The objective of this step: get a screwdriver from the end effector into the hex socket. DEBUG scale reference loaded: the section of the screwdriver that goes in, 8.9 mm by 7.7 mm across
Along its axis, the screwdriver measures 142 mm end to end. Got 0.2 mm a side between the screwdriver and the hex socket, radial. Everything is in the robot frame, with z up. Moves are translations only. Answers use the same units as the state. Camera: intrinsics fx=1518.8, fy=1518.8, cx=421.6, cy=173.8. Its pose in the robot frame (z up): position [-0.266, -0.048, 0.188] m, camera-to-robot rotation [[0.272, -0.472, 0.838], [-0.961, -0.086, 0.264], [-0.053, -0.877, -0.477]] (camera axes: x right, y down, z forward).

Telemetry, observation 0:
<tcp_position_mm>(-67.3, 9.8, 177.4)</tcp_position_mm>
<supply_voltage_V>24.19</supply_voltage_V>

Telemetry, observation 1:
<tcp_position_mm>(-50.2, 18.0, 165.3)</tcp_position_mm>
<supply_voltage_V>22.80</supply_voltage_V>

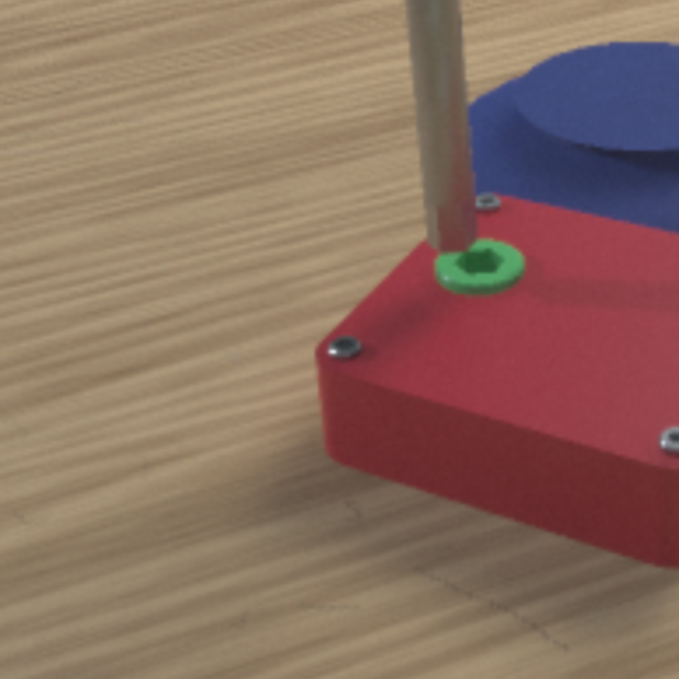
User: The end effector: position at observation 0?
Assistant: (-67.3, 9.8, 177.4)
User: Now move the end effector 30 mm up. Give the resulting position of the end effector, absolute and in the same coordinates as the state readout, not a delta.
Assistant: (-50.2, 18.0, 195.3)
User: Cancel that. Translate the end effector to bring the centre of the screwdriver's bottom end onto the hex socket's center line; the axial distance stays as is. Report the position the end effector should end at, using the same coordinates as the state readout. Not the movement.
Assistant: (-44.9, 14.8, 165.3)
